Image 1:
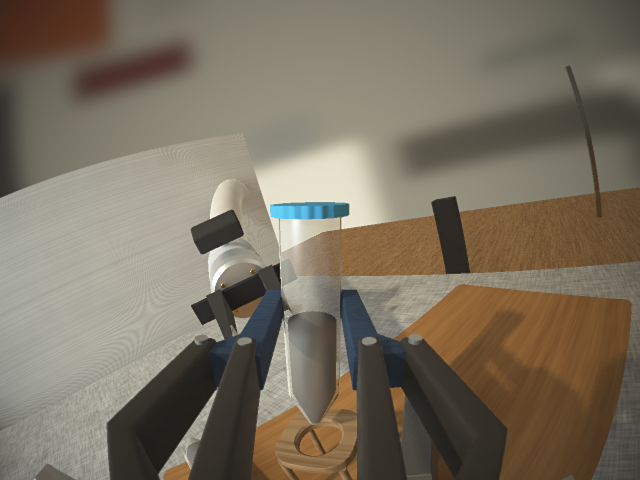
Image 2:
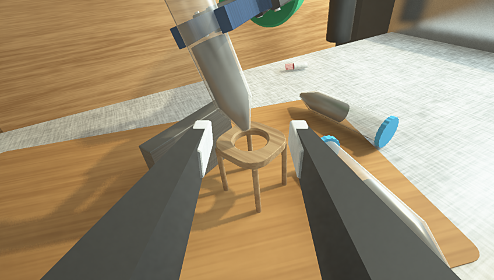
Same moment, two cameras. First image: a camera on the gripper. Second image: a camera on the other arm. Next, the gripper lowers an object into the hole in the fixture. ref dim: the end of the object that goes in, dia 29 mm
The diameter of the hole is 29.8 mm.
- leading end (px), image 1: (315, 421)
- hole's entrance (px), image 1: (318, 436)
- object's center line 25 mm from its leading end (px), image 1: (314, 391)
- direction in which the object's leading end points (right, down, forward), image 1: [0.01, 0.98, 0.17]
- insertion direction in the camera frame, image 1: [0.30, 0.94, 0.18]
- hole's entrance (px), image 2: (250, 138)
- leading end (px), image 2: (245, 129)
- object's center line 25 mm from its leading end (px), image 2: (234, 102)
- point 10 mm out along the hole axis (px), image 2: (249, 129)
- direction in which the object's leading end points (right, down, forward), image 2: [0.35, 0.80, 0.49]
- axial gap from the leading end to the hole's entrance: 0.0117 m
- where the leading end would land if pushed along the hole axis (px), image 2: (247, 140)
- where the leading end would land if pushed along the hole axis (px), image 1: (320, 432)

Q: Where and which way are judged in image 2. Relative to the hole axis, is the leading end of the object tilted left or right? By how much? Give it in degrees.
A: 15° right

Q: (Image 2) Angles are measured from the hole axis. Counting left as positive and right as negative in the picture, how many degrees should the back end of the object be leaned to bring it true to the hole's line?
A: -15°

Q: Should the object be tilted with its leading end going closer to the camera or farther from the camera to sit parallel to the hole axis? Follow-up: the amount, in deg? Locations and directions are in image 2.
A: 6° farther

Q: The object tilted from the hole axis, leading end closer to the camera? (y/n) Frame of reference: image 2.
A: yes

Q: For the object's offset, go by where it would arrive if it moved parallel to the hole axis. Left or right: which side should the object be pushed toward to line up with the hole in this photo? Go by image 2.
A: right
